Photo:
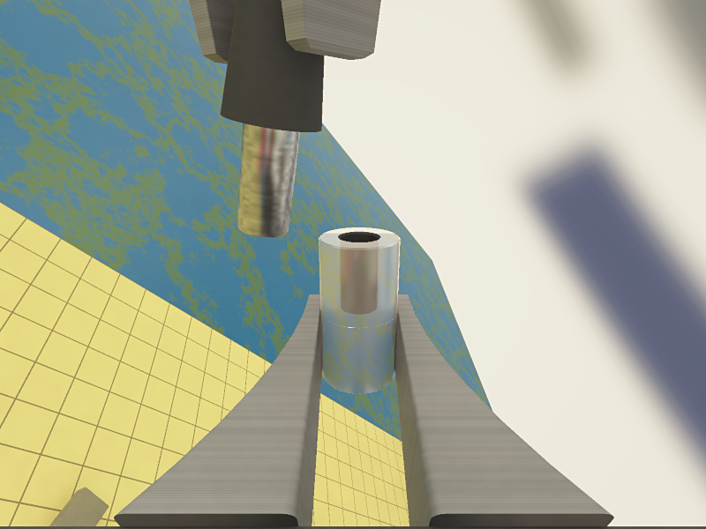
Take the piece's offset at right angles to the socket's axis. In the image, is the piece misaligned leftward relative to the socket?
Yes
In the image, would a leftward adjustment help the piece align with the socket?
No
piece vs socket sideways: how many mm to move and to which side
20.1 mm, right
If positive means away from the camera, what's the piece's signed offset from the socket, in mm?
-23.1 mm
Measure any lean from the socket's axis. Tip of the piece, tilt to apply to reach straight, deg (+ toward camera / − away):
7°
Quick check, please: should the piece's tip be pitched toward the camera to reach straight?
Yes
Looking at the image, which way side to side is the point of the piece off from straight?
Left
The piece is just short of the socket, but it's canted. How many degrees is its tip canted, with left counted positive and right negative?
+9°
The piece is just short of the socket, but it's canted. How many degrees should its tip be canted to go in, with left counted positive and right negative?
-9°
